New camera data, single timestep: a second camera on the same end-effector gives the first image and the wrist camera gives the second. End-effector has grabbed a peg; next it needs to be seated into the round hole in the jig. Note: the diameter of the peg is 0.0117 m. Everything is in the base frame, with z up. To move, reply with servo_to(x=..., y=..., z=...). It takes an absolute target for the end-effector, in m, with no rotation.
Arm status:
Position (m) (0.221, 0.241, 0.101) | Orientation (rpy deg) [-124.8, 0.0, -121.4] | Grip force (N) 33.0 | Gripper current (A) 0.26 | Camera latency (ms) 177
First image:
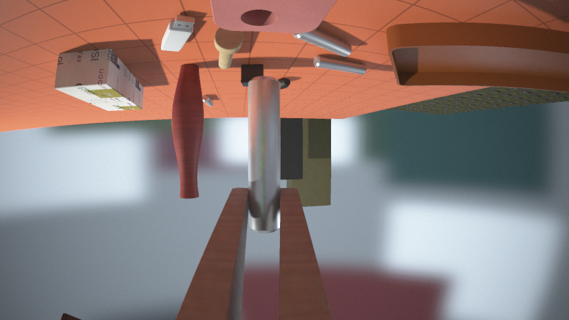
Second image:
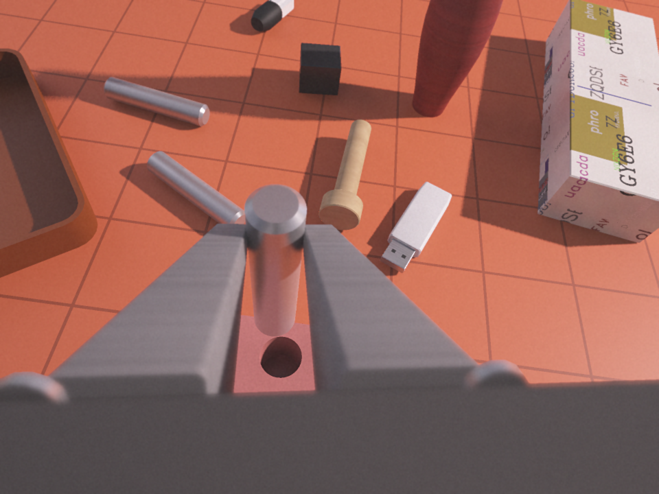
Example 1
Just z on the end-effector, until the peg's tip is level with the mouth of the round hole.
servo_to(x=0.221, y=0.241, z=0.077)
